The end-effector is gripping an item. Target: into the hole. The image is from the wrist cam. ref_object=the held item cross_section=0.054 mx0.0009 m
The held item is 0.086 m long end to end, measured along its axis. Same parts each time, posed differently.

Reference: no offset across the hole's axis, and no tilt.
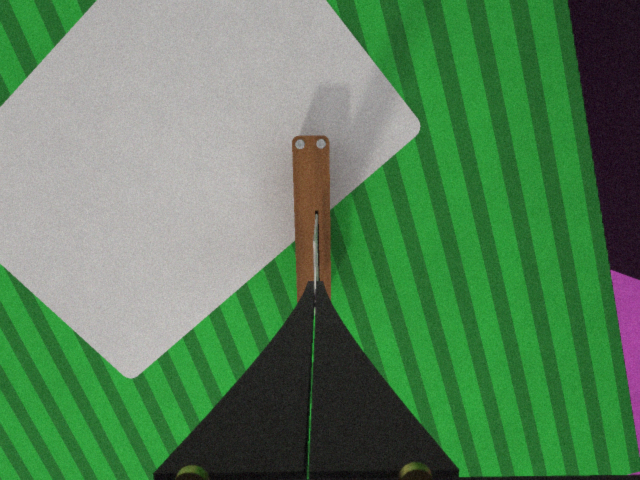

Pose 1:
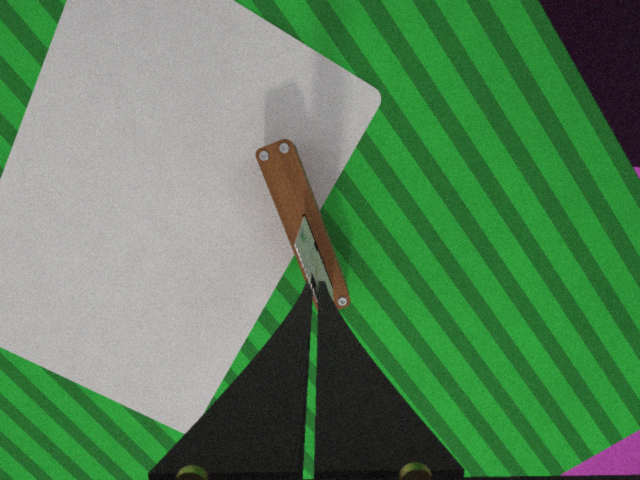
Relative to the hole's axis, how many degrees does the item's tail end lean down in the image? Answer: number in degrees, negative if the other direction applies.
0
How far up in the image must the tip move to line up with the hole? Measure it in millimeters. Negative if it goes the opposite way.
0.1
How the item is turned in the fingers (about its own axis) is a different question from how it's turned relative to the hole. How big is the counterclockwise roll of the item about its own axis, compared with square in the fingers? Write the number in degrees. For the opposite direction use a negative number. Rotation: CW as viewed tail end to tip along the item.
19
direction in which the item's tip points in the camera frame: [0.00, -0.21, 0.98]

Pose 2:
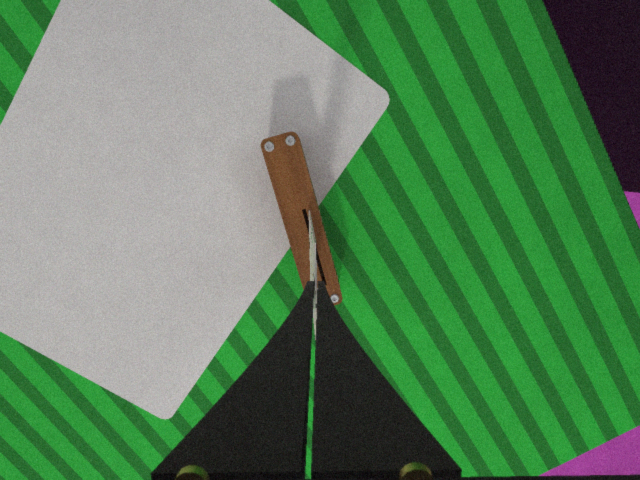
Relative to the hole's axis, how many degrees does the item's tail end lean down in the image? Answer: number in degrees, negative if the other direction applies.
1
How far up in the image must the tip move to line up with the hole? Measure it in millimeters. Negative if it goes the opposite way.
0.4
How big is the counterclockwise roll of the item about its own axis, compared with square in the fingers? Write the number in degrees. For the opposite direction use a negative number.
0
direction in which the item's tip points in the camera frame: [-0.06, -0.24, 0.97]

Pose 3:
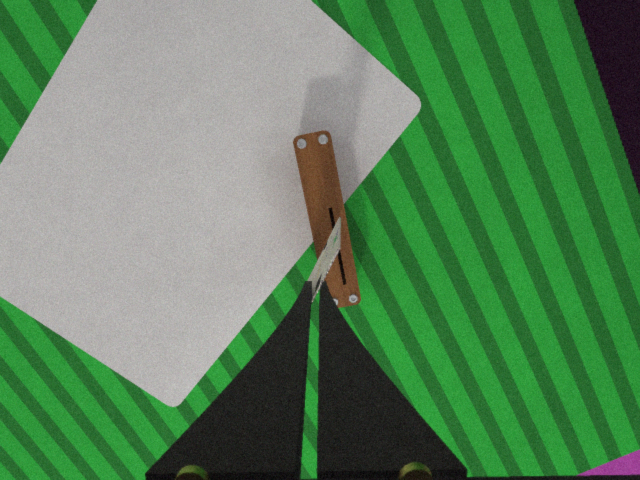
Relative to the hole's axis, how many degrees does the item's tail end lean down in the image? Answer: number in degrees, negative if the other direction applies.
0
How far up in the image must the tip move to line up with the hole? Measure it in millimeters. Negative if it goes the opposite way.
2.3
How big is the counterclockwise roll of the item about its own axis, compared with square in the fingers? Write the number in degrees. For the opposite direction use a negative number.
-27
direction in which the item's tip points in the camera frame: [0.06, -0.22, 0.97]

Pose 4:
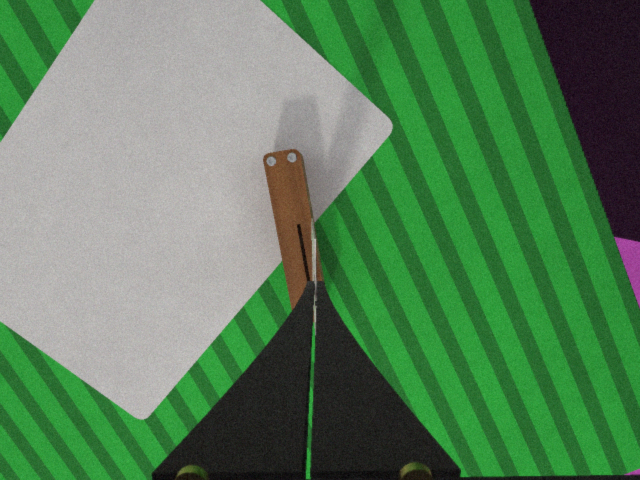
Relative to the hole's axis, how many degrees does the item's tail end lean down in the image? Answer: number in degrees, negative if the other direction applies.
-1
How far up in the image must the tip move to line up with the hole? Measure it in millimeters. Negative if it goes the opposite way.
-5.1
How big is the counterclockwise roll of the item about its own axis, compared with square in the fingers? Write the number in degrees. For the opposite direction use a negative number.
0
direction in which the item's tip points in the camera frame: [-0.04, -0.16, 0.99]

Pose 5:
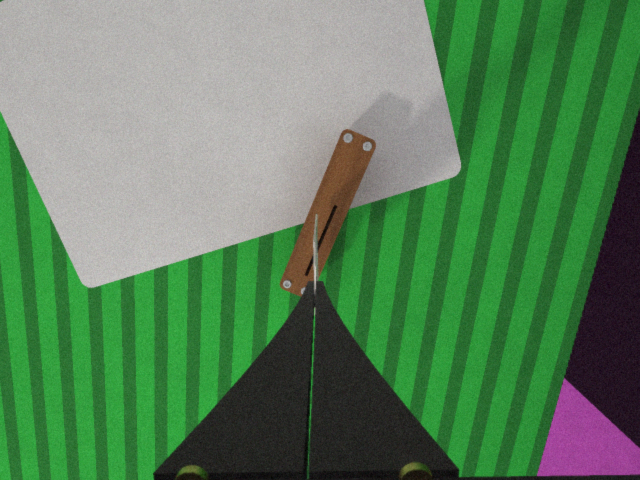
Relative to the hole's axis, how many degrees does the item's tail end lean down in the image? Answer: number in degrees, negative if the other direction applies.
0
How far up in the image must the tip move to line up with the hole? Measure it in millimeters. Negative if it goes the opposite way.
5.4
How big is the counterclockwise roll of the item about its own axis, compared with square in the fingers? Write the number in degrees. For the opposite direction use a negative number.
0
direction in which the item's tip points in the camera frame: [0.00, -0.21, 0.98]

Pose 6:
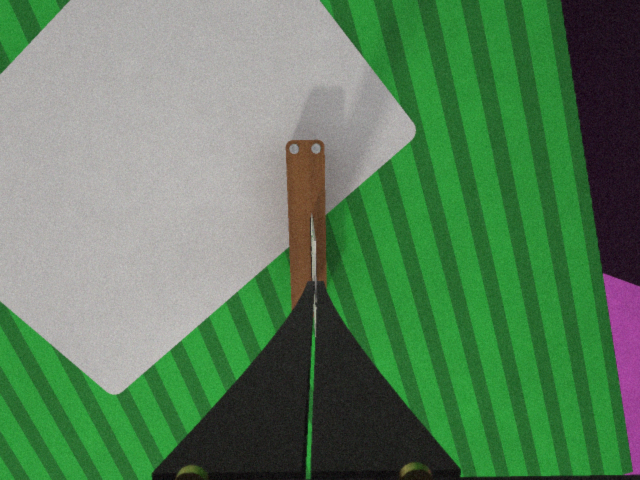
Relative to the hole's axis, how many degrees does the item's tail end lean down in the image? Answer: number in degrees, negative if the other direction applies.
0
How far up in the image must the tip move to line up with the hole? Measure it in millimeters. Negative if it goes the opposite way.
-3.3
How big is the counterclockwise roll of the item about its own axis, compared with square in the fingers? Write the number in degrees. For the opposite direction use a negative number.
0
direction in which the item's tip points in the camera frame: [-0.04, -0.21, 0.98]

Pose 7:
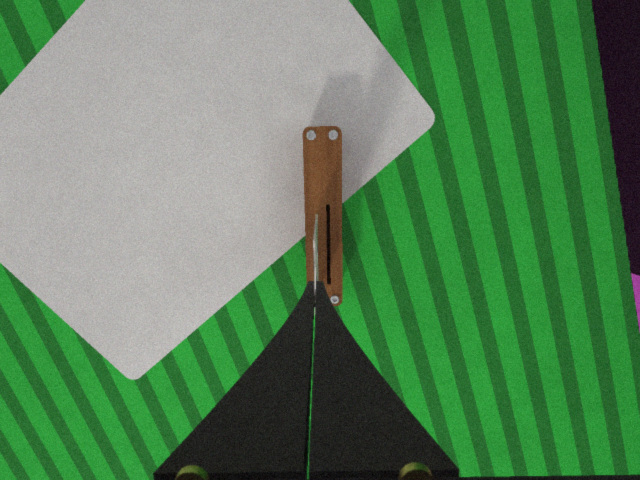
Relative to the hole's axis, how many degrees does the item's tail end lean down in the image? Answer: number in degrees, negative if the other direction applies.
0
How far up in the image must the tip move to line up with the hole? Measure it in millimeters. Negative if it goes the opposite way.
5.0
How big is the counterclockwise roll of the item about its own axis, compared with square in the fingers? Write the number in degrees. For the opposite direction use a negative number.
0
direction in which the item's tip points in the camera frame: [0.00, -0.21, 0.98]
